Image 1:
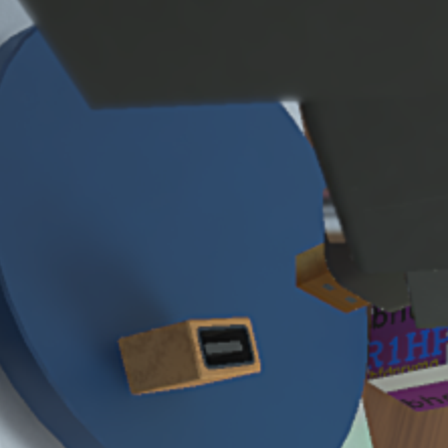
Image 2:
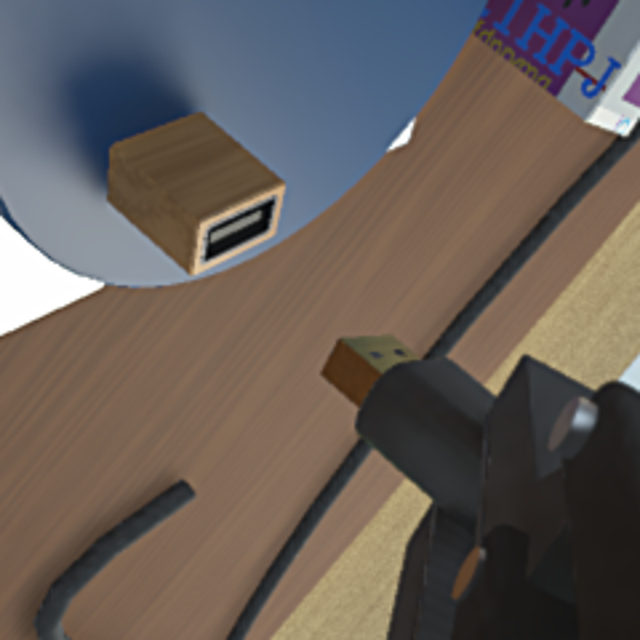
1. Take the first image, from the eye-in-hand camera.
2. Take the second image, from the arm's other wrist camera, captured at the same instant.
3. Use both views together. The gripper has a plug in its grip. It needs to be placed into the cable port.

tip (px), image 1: (321, 285)
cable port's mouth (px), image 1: (227, 346)
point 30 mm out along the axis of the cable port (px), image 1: (359, 313)
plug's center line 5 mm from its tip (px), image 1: (343, 275)
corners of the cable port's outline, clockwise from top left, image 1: (198, 330), (245, 327), (253, 361), (207, 366)
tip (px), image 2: (356, 353)
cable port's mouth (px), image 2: (239, 229)
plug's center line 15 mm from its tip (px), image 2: (438, 423)
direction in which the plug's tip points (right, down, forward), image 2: [-0.73, -0.61, 0.31]
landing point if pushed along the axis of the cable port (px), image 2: (204, 220)
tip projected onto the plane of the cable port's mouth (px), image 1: (192, 320)
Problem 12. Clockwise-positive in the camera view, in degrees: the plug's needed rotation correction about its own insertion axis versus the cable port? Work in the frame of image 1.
-25°
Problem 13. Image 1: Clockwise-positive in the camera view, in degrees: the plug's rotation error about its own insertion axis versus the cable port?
25°
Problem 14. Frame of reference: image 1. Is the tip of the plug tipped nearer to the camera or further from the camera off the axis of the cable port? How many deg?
3 degrees further
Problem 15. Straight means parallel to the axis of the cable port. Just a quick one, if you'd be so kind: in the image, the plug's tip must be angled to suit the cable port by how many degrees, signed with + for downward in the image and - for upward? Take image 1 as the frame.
-6°
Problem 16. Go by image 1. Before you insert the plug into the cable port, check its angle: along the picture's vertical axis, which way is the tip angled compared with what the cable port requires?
Down
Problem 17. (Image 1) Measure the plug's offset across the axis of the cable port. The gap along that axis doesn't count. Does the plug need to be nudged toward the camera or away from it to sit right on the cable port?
Away from it
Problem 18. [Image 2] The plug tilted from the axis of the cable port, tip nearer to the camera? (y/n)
no
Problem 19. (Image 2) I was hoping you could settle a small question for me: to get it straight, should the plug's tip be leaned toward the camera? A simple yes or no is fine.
Yes
